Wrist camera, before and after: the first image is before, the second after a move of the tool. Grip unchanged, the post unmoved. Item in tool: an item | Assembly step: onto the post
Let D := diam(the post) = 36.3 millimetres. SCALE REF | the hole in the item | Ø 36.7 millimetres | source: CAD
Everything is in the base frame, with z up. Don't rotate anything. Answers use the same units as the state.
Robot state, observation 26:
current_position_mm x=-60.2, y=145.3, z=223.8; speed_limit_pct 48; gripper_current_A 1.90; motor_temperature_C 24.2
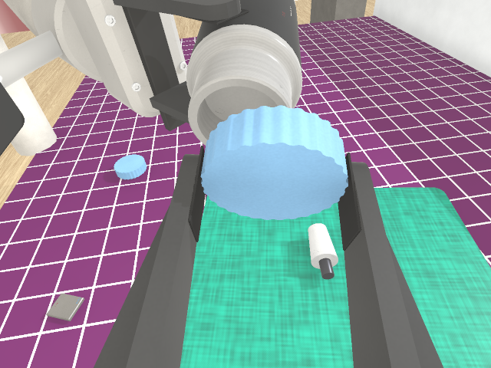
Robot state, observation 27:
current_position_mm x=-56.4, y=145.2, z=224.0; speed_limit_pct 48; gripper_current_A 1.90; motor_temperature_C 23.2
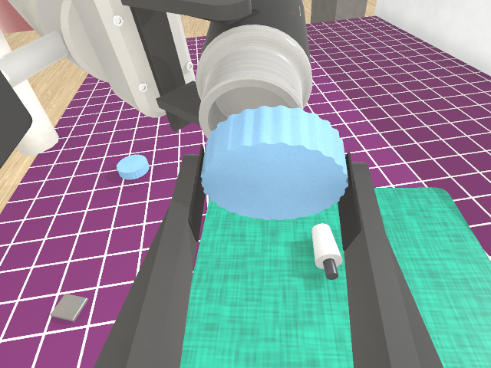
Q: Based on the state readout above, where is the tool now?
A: x=-56.4, y=145.2, z=224.0

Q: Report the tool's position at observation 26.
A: x=-60.2, y=145.3, z=223.8

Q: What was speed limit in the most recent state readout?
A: 48%
